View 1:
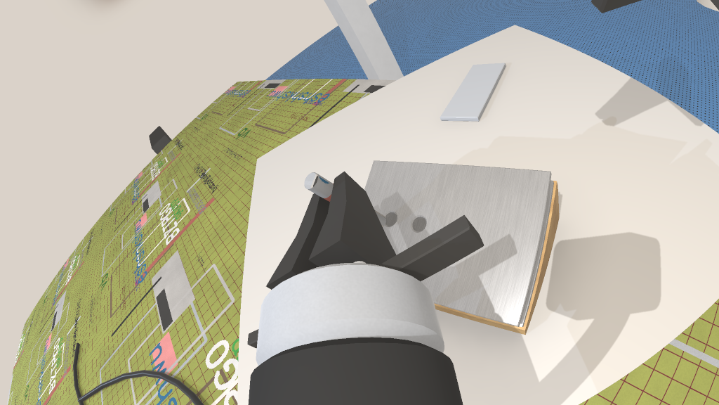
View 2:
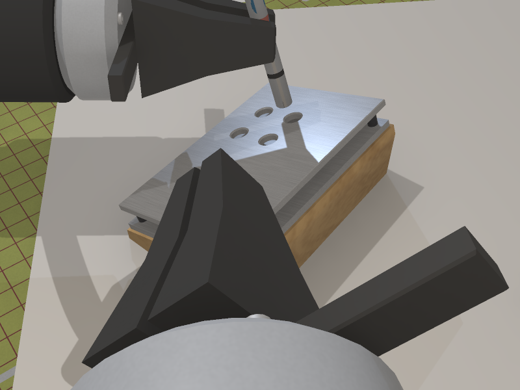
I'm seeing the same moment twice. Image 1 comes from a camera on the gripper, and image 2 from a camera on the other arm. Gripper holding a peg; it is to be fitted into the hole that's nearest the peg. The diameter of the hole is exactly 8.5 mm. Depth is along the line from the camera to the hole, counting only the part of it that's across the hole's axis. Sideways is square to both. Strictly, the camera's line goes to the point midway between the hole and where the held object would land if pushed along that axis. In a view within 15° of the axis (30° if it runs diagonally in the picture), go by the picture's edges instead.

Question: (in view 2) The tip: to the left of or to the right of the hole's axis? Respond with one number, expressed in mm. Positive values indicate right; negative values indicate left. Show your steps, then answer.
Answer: Tip at (284, 104), hole at (292, 117)
Gap along the axis ≈ 6.4 mm
Pushed straight in, it lands at (287, 115)
Its miss has a component of 4.3 px left
Scale that way ≈ 2.06 px/mm
Offset = 4.3 / 2.06 = 2.1 mm
Answer: -2.1
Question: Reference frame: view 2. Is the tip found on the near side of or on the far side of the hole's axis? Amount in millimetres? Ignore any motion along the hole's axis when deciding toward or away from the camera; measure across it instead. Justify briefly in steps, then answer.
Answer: View 2: tip at (284, 104), hole at (292, 117)
View 1: tip at (380, 222), hole at (390, 218)
Let g be the gap along the axis, d the offset away from view 2's camera, and s the offset to the right in view 2
s ≈ -2.1 mm
In view 2 it looks 7.4 mm out along the axis: 0.87 g + 0.49 d = 7.4
In view 1 it looks 4.3 mm across the axis (down is positive): 0.89 d - 0.46 s = 4.3
Solving: g = 6.4 mm, d = 3.7 mm
Answer: 3.7 mm to the far side
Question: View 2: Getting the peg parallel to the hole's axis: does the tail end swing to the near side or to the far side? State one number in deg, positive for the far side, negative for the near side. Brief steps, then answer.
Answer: If it were straight, the peg would be seen about 62° from end-on
It's seen about 61° from end-on
Its tail end leans 62 - 61 = 1° to the near side, so its tip points to the far side
Answer: 1
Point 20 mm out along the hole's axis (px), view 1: (370, 207)
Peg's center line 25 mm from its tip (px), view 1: (353, 206)
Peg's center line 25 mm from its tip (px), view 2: (271, 58)
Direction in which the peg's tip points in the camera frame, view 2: [0.27, 0.76, 0.59]
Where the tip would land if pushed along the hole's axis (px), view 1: (386, 225)
